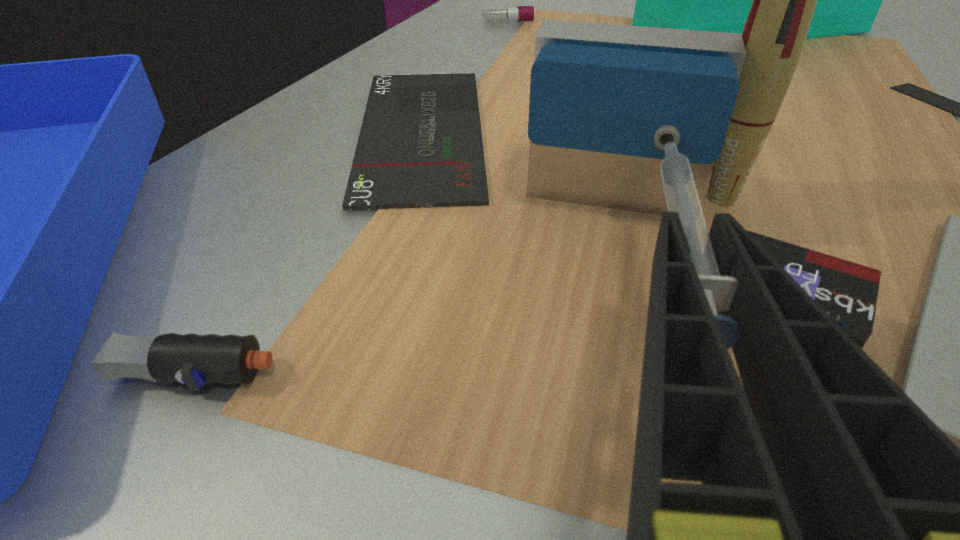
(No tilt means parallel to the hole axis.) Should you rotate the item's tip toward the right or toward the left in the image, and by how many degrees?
Toward the right, 6°
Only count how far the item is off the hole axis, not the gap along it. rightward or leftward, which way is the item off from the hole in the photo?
rightward
